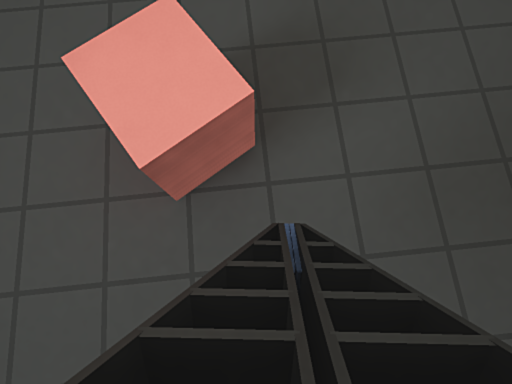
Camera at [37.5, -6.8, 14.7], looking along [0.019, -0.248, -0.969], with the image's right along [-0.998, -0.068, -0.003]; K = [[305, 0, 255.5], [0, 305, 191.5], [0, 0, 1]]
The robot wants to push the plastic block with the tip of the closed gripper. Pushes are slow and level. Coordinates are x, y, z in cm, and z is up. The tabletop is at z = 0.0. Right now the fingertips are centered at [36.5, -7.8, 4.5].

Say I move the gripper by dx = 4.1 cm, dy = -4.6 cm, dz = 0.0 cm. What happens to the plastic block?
It slides along with almost no turn.
